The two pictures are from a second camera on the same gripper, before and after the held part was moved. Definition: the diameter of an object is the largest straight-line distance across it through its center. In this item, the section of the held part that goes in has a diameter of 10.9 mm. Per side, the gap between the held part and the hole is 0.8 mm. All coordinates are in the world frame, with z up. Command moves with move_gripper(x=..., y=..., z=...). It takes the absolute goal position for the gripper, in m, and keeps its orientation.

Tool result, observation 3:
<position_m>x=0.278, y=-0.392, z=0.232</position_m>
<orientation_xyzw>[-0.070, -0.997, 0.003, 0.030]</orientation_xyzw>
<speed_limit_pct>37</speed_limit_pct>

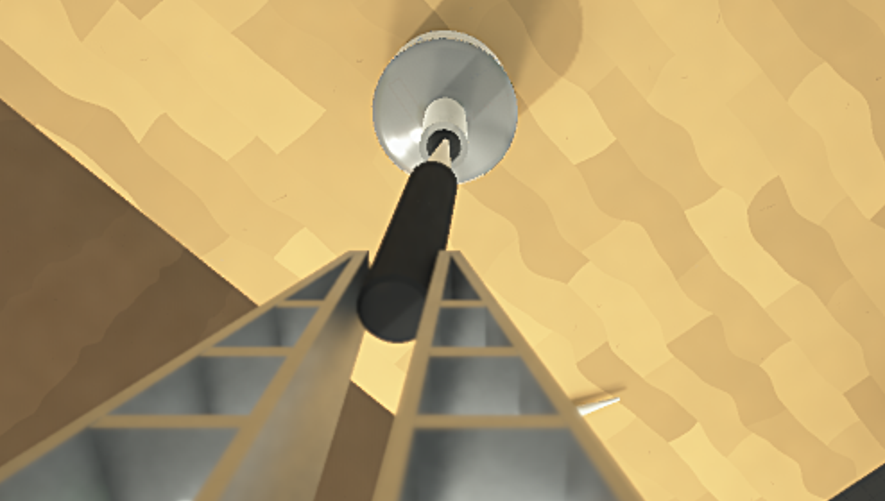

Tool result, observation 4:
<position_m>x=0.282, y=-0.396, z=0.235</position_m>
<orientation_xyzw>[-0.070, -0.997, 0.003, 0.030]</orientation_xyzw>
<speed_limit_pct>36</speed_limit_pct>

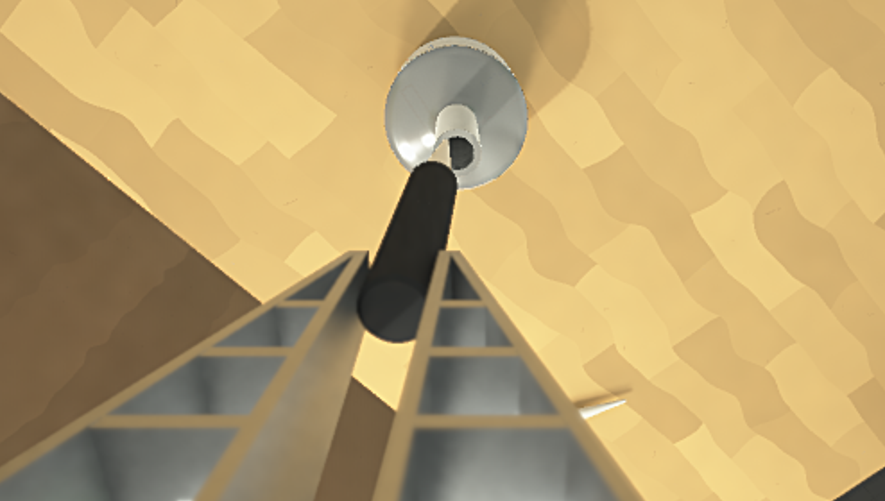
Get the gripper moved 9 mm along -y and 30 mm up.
move_gripper(x=0.282, y=-0.405, z=0.265)
